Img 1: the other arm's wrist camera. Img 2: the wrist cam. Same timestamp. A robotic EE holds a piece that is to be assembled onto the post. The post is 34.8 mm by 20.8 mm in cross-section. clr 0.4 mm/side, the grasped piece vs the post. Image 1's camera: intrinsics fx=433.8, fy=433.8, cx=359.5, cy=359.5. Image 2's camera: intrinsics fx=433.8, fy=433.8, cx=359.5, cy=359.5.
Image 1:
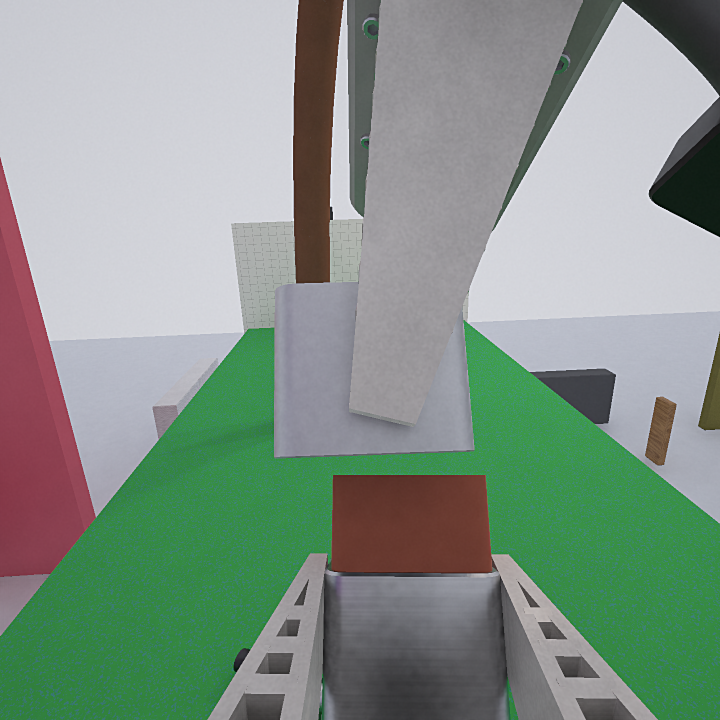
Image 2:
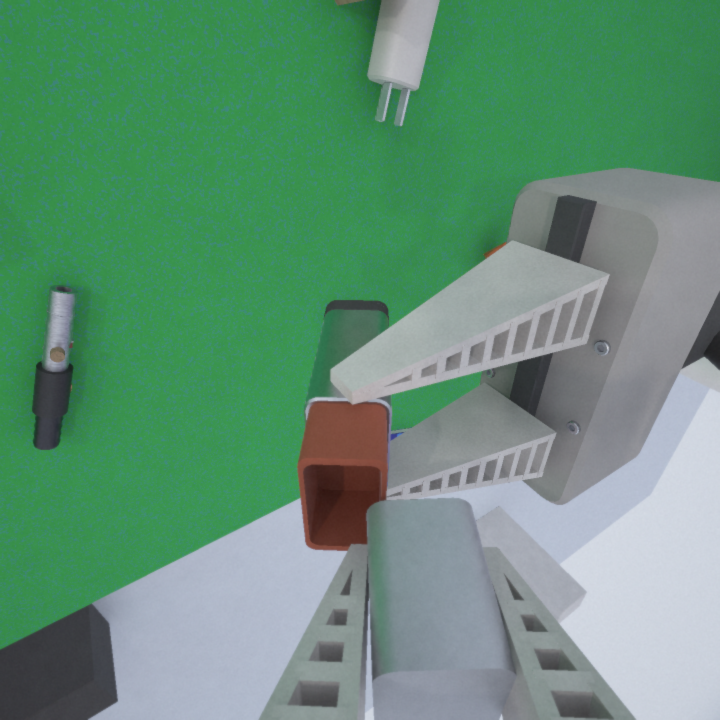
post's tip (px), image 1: (406, 475)
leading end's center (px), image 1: (372, 454)
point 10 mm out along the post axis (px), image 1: (405, 433)
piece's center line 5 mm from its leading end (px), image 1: (371, 430)
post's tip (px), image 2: (343, 508)
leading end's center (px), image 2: (416, 546)
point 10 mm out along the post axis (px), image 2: (340, 545)
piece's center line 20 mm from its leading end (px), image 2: (428, 634)
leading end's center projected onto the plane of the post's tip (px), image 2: (415, 532)
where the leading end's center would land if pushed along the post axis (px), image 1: (372, 475)

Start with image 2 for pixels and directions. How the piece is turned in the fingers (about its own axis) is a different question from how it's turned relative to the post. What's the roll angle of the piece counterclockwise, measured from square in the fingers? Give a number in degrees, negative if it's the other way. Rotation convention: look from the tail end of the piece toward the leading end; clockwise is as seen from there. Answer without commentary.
0

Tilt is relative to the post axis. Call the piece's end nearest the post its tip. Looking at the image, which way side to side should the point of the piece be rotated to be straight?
Right

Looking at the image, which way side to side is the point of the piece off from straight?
Left

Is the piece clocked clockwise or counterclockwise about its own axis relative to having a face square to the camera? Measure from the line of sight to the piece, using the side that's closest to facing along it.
clockwise

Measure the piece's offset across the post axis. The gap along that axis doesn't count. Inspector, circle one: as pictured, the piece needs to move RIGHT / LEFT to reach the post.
Left

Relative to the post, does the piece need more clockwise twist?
Yes.

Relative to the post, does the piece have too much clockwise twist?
No.

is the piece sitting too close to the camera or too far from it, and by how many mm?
too far from the camera, 8.8 mm

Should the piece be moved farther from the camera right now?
No

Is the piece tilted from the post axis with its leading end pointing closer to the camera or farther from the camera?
closer

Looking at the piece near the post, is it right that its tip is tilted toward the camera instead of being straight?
Yes
